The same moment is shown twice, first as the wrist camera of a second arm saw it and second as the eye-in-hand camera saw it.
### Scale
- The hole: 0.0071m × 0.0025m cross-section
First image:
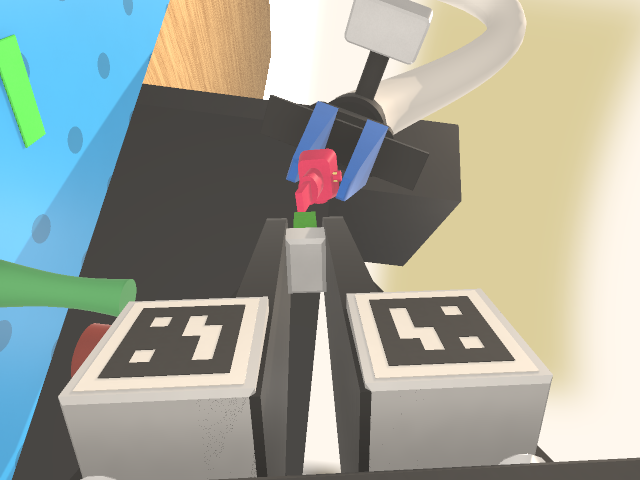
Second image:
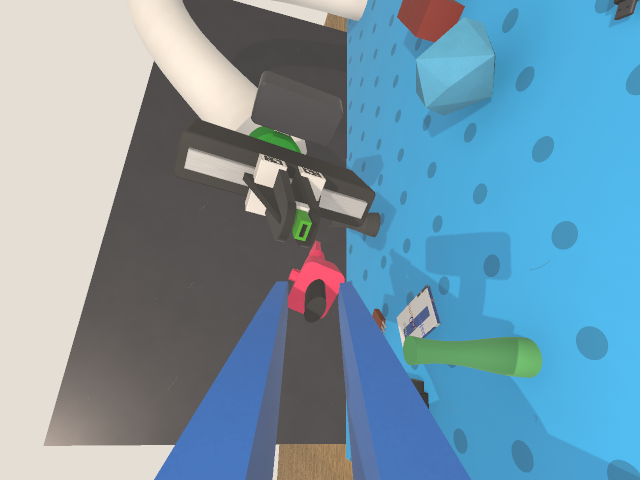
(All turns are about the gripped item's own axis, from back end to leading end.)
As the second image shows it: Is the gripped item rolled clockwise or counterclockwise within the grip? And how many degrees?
25.0° clockwise
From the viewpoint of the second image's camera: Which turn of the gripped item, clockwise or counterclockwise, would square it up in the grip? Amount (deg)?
25.0° counterclockwise
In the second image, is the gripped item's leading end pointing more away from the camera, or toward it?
Away
